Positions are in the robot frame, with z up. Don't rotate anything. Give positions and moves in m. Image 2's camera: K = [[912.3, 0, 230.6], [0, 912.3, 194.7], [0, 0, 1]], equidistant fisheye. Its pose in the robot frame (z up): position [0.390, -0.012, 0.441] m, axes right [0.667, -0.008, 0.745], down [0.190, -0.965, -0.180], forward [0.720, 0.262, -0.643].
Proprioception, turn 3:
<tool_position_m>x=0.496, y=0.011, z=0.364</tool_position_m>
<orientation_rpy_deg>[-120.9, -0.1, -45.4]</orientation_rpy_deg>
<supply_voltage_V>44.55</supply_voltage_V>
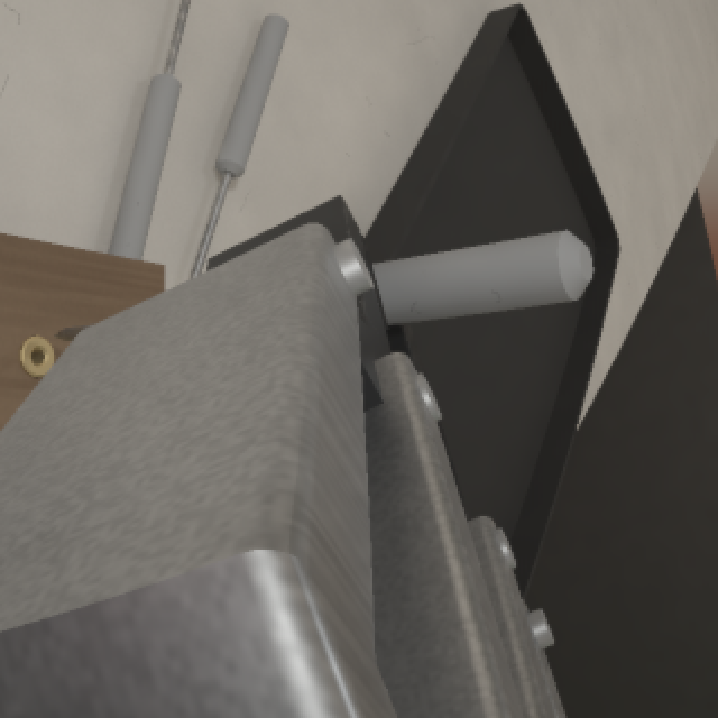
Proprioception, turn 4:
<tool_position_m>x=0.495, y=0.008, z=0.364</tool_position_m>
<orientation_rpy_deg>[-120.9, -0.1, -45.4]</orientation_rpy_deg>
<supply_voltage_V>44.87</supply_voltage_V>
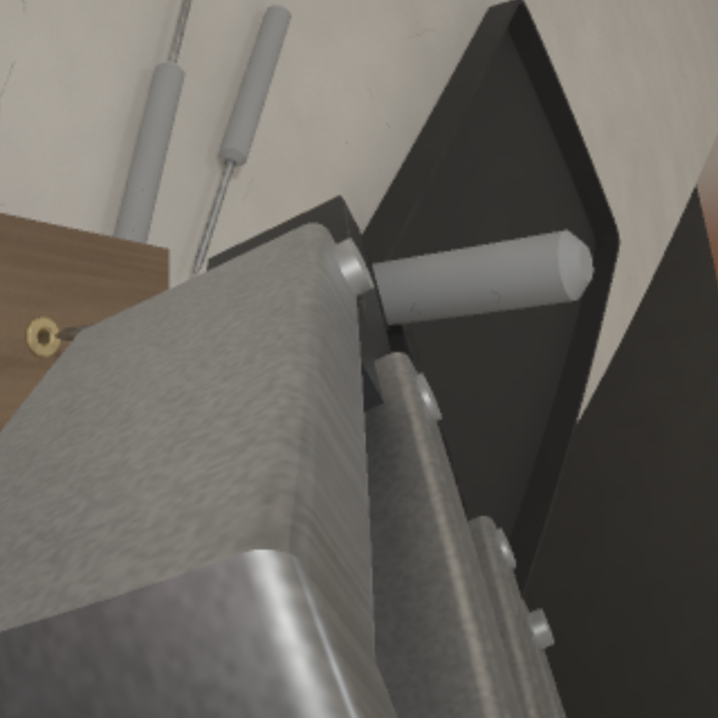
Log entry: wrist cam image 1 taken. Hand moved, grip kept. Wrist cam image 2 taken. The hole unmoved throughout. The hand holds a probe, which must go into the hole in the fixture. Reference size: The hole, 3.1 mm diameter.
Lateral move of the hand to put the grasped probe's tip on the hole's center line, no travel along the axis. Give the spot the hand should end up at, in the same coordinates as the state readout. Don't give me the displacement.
x=0.495, y=0.008, z=0.364
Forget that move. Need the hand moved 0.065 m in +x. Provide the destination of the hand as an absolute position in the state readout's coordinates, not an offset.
x=0.560, y=0.008, z=0.364
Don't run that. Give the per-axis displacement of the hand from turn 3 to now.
x=-0.001, y=-0.003, z=0.000
